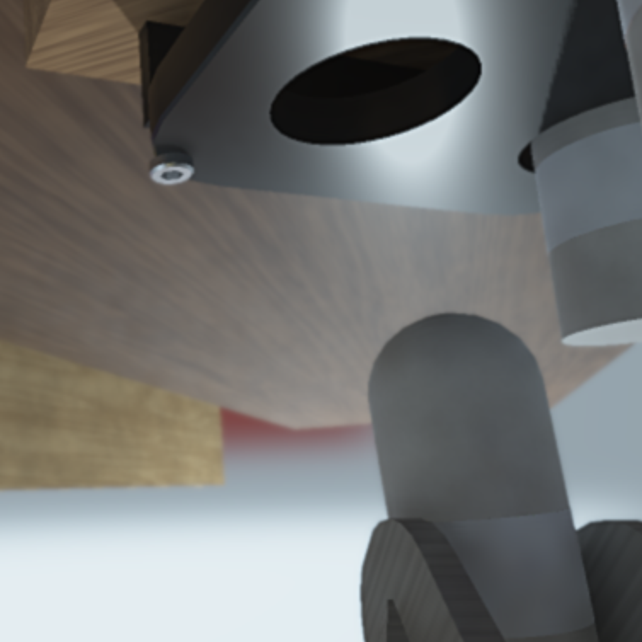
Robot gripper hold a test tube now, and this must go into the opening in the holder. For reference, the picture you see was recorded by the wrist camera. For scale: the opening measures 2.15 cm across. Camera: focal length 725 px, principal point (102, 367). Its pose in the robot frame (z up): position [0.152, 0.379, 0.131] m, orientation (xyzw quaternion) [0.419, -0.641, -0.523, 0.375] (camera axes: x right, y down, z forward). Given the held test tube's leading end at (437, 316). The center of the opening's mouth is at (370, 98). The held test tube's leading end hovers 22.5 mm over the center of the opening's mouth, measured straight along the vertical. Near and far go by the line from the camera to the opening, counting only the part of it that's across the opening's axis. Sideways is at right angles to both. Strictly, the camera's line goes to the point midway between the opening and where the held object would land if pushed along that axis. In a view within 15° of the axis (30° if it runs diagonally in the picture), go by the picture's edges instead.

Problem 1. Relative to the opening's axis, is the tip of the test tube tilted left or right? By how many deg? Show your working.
Tip at (437, 316)
30 mm back along its center line: (488, 586)
If it were straight, that would be at (472, 587)
The difference has a component of 16.4 px right
At about 10.4 px/mm, that's 16.4 / 10.4 = 1.6 mm
Its tail end leans asin(1.6 / 30) = 3° that way, so its tip points left
=> Left, 3°
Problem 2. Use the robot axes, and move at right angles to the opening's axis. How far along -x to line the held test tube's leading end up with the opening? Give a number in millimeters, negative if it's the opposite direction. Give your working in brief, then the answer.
Move right ≈ -4.1 mm, along [0.05, -1.00, 0.00]
Move to the far side ≈ -11.4 mm, along [-1.00, -0.05, 0.00]
x: -4.1 × 0.05 + -11.4 × -1.0 = 11.2 mm
=> -11.2
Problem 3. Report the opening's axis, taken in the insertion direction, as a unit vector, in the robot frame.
[0.00, 0.00, -1.00]
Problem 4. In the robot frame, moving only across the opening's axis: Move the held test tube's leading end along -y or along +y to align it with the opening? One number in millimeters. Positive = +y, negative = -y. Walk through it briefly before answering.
Move right ≈ -4.1 mm, along [0.05, -1.00, 0.00]
Move to the far side ≈ -11.4 mm, along [-1.00, -0.05, 0.00]
y: -4.1 × -1.0 + -11.4 × -0.05 = 4.7 mm
=> 4.7
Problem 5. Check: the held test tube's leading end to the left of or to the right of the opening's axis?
Right
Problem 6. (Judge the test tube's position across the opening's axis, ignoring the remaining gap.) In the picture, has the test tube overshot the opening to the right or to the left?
It has overshot to the right.
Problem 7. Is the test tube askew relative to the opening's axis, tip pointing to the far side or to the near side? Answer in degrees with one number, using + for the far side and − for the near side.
-1
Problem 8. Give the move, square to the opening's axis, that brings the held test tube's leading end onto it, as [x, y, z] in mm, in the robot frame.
[11.2, 4.7, 0.0]
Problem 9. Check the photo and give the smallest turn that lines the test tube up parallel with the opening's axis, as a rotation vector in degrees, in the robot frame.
[-3, 1, 0]
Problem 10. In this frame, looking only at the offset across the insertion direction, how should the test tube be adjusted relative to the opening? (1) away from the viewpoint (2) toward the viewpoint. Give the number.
2
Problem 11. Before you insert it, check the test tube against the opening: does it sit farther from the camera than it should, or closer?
Farther
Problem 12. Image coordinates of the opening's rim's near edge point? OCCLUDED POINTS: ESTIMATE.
(361, 45)
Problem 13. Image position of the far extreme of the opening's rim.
(378, 140)
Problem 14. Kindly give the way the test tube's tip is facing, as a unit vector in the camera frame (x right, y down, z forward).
[-0.10, -0.98, 0.17]
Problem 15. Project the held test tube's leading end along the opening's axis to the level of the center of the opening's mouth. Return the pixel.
(415, 134)
